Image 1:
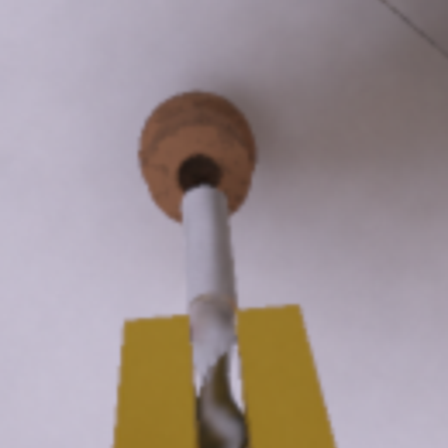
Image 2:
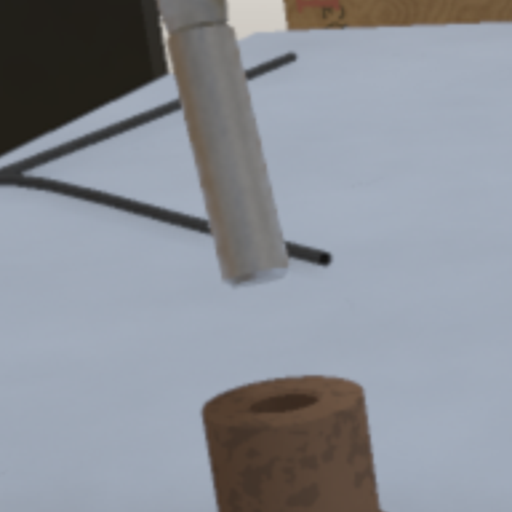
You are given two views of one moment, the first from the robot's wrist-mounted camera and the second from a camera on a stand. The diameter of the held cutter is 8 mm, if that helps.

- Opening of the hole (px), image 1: [199, 176]
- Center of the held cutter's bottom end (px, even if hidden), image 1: [204, 202]
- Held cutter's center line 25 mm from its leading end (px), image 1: [211, 294]
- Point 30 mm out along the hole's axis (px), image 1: [202, 220]
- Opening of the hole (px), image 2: [283, 400]
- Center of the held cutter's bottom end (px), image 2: [258, 281]
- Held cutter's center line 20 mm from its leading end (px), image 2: [218, 113]
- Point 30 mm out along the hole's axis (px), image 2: [245, 152]
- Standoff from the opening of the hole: 14.5 mm
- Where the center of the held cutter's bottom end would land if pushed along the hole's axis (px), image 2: [276, 398]
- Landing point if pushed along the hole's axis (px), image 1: [202, 182]
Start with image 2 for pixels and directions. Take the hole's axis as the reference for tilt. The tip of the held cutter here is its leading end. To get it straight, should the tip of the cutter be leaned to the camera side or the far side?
Lean it 20° to the far side.
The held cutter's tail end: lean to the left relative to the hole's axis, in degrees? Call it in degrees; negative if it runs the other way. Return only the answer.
5
